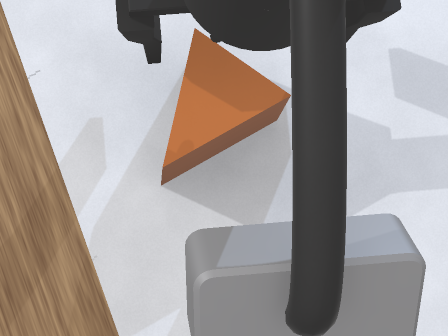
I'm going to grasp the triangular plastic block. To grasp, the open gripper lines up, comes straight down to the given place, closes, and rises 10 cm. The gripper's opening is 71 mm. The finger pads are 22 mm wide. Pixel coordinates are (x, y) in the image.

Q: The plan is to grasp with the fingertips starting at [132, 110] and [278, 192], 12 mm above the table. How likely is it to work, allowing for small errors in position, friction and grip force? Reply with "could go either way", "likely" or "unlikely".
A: likely
